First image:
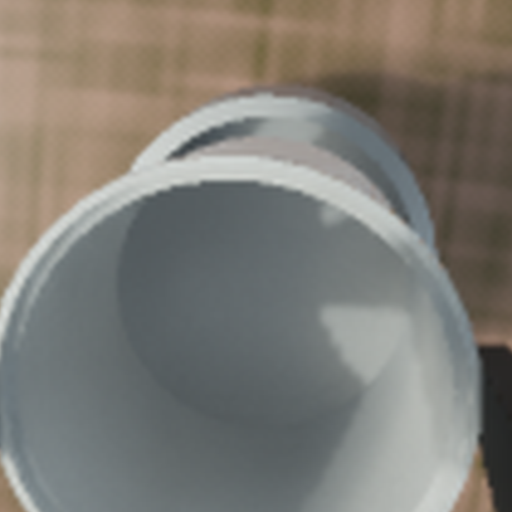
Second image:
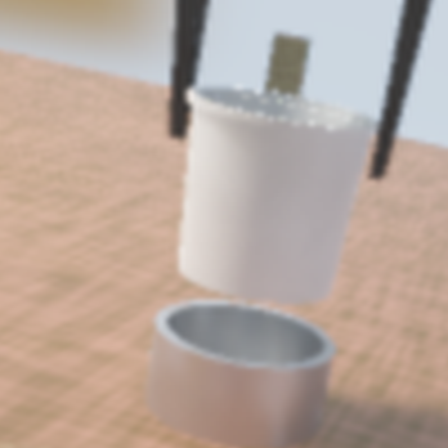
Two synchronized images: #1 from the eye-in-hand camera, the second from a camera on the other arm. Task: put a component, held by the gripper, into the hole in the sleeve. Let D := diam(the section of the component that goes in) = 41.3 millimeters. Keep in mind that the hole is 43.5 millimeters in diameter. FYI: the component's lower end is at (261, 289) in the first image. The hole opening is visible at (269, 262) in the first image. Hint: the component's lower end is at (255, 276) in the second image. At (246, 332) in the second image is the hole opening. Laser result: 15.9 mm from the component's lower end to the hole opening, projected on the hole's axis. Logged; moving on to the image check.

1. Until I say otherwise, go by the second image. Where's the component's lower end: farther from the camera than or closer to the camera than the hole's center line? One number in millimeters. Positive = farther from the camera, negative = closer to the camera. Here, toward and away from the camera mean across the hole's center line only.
0.0

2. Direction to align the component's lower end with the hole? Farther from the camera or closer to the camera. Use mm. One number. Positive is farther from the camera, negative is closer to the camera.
0.0
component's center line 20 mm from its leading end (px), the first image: (250, 331)
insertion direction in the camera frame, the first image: [0.02, -0.35, 0.94]
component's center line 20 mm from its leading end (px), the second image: (268, 204)
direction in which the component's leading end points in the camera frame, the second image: [-0.17, 0.93, 0.32]
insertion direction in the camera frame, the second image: [-0.17, 0.93, 0.32]
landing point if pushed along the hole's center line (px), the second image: (245, 332)
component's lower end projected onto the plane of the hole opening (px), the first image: (268, 262)

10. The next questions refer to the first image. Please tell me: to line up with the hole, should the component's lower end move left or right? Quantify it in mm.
0.0 mm
